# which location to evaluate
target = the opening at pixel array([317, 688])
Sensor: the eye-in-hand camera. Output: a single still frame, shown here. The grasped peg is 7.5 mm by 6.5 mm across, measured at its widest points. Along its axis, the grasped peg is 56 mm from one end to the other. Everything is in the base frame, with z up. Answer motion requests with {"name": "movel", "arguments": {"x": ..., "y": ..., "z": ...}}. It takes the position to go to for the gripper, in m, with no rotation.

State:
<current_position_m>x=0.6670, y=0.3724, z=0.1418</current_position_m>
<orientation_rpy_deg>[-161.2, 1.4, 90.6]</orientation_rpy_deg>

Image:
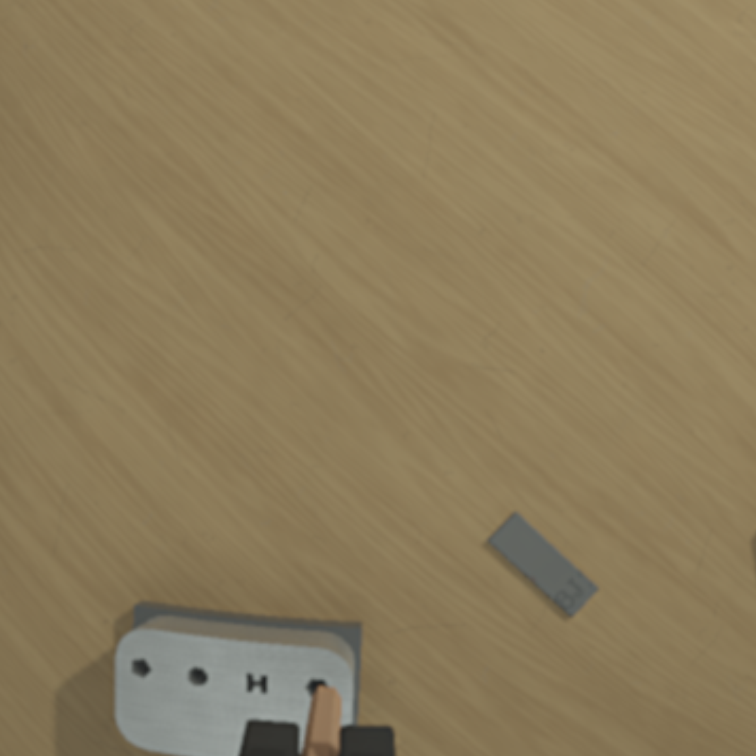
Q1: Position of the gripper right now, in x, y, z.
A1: x=0.6670, y=0.3724, z=0.1418
